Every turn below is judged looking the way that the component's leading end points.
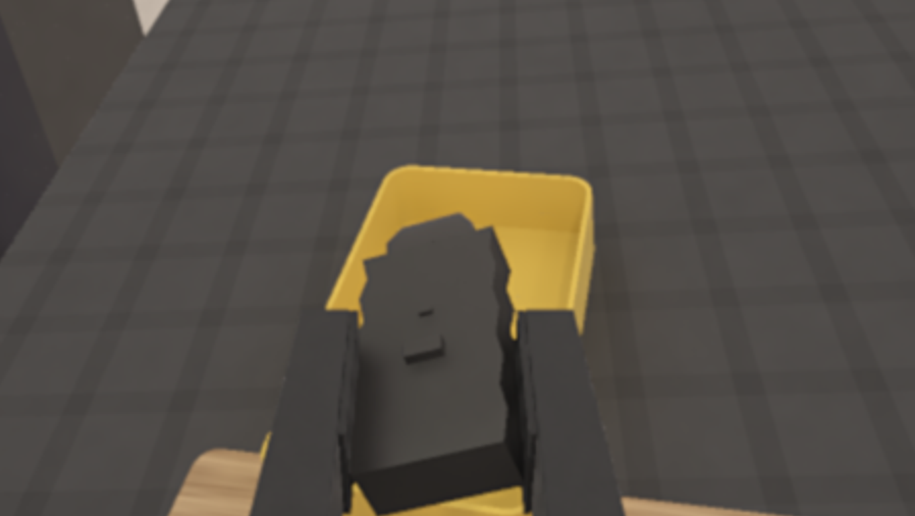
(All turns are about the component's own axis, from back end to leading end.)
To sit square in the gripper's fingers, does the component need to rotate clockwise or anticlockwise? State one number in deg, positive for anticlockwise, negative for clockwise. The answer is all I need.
-19
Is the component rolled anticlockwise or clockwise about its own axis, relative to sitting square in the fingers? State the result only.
Anticlockwise
